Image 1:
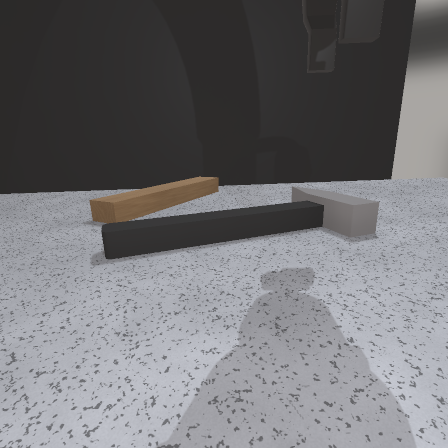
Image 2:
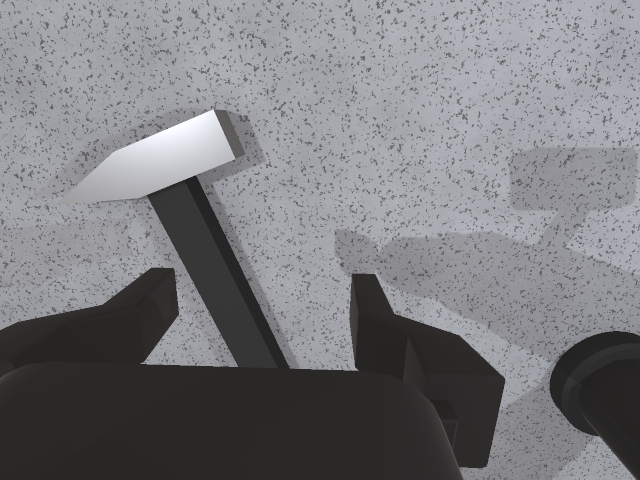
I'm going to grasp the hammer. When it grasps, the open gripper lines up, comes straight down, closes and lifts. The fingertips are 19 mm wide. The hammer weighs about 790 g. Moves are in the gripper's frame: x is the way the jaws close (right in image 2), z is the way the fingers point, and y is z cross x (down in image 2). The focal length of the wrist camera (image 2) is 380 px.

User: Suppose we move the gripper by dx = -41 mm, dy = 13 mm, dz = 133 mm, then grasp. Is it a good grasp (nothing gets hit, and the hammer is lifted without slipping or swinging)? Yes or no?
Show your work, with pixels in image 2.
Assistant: Open fingertips: (189, 224) and (279, 227)
Their height above the table: 8 mm
Way in: a finger hits the hammer at (182, 244).
Answer: No

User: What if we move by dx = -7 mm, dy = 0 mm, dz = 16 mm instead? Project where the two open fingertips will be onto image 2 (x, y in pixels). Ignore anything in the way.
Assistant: (174, 274) and (331, 279)

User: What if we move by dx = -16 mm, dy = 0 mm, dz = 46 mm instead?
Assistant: (179, 249) and (311, 253)
